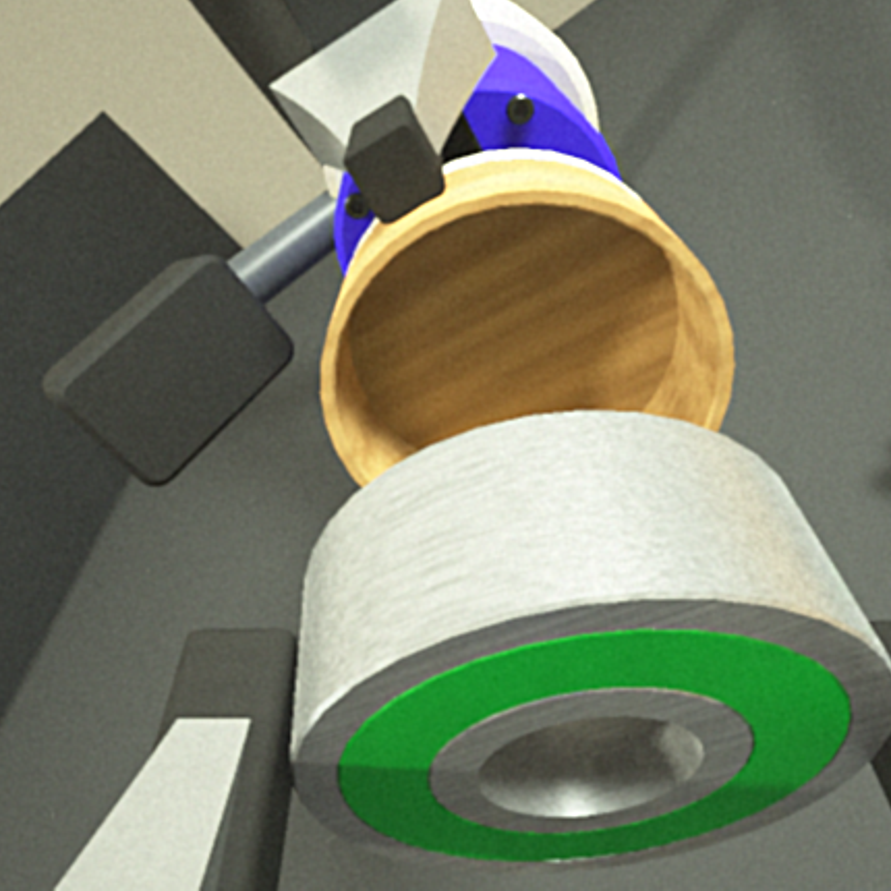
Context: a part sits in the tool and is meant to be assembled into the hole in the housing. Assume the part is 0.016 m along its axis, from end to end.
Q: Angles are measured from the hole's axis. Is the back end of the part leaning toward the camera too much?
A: No
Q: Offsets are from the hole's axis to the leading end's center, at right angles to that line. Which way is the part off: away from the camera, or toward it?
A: away
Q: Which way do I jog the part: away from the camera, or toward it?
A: toward
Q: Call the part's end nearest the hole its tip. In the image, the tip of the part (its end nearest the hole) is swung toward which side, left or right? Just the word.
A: left
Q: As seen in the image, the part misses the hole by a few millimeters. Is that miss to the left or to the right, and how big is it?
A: To the left, 1 mm
